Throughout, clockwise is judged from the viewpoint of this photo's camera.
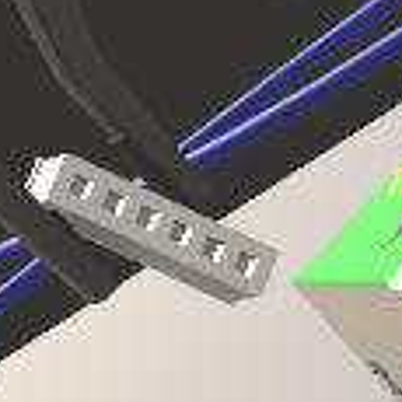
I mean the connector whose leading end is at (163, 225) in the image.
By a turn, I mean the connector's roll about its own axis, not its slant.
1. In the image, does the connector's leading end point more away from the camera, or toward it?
Toward

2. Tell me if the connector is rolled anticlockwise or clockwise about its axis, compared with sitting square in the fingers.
Anticlockwise
